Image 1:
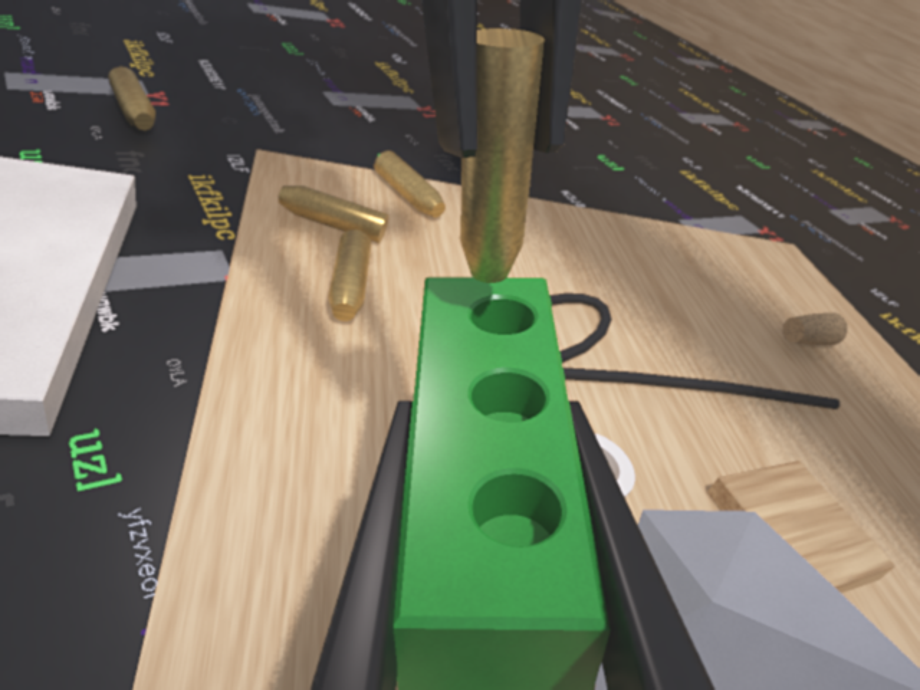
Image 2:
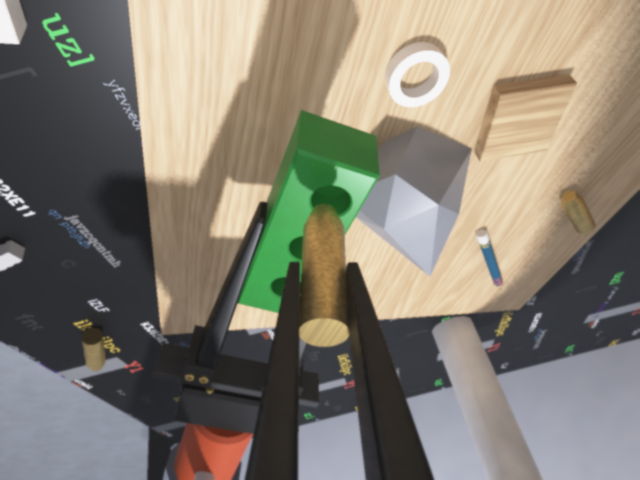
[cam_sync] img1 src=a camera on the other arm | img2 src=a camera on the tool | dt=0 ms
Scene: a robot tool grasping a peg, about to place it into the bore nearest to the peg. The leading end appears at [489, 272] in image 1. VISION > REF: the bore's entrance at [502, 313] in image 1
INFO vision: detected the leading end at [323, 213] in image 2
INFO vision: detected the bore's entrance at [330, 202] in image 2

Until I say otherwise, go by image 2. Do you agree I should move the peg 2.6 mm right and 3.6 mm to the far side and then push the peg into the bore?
Yes. It's already straight, so go ahead.
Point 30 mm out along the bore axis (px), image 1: [508, 206]
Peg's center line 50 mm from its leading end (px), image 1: [503, 62]
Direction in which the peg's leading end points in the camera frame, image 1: [-0.03, 0.80, 0.61]
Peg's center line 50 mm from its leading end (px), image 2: [323, 320]
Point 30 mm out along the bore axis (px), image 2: [329, 256]
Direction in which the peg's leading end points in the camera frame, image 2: [0.01, -0.71, 0.70]
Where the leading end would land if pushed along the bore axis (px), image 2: [324, 195]
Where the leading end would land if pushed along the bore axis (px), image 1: [488, 308]
